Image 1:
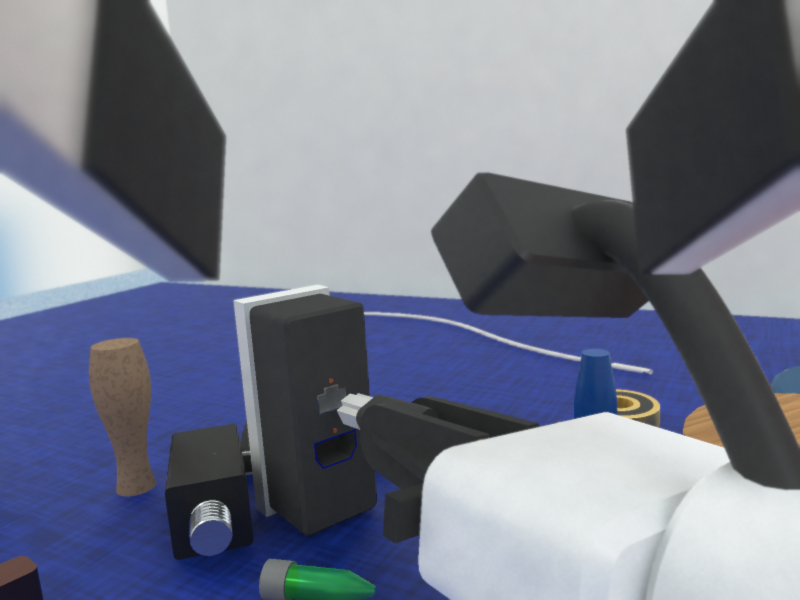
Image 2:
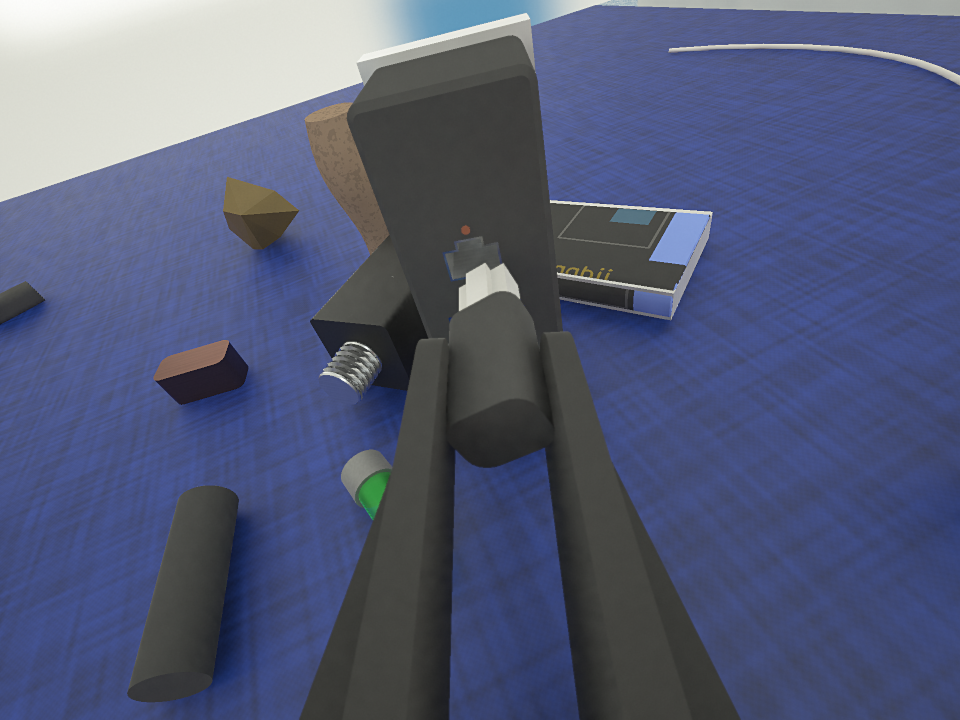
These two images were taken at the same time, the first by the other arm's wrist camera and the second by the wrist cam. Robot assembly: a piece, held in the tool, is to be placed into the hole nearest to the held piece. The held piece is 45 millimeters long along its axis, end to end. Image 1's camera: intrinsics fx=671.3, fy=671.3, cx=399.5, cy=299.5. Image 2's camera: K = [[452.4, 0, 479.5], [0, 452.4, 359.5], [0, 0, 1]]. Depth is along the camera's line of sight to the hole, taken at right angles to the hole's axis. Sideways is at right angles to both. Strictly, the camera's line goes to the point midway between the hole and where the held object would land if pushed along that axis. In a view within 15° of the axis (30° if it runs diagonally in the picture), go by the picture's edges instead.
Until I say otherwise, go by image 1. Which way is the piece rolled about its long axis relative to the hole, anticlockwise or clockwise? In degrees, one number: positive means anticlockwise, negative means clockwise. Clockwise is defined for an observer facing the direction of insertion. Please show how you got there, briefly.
Across its tip, its midline runs from (339, 417) to (360, 399)
Matched to the hole, that would run from (338, 412) to (362, 404)
So it's rolled about 20° anticlockwise
=> 20

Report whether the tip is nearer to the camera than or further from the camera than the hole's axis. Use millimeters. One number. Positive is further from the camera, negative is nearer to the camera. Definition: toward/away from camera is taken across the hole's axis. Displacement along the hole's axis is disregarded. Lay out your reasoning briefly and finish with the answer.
Image 1: tip at (350, 408), hole at (332, 400)
Image 2: tip at (488, 286), hole at (473, 262)
Let g be the gap along the axis, d the offset away from image 1's camera, and s the offset downward in image 1
s ≈ -0.4 mm
In image 1 it looks 7.8 mm out along the axis: 0.59 g + 0.81 d = 7.8
In image 2 it looks 3.3 mm across the axis (right is positive): 0.92 d - 0.4 s = 3.3
Solving: g = 8.5 mm, d = 3.4 mm
=> 3.4

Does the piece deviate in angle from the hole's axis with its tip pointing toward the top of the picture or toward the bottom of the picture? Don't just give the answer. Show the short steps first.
Tip at (350, 408)
10 mm back along its center line: (365, 413)
If it were straight, that would be at (364, 415)
The difference has a component of 2.0 px toward the top of the picture
At about 2.63 px/mm, that's 2.0 / 2.63 = 0.8 mm
Its rear end leans asin(0.8 / 10) = 5° that way, so its tip points toward the bottom of the picture
=> down
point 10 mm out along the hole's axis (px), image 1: (345, 407)
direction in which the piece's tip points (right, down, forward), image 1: [-0.63, -0.06, 0.77]
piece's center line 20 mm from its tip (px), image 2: (492, 338)
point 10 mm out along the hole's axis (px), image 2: (473, 286)
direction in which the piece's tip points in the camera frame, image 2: [-0.03, -0.63, 0.77]
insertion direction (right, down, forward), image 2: [-0.01, -0.69, 0.72]
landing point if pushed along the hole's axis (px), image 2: (487, 266)
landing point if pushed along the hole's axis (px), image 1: (338, 403)
